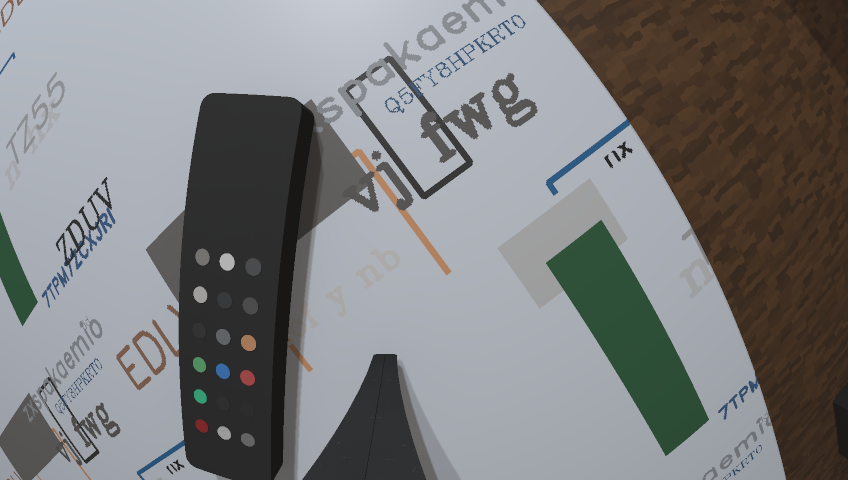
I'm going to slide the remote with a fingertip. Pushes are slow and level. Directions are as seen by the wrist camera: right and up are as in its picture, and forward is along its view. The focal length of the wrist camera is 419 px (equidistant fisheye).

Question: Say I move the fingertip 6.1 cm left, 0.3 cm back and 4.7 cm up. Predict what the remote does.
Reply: It slides, and turns counterclockwise by about 15° (seen from above).

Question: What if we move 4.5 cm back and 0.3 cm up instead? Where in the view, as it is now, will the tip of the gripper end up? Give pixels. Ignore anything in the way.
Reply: [373, 389]

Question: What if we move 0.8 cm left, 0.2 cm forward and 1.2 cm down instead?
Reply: [368, 382]

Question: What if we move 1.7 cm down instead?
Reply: [386, 396]
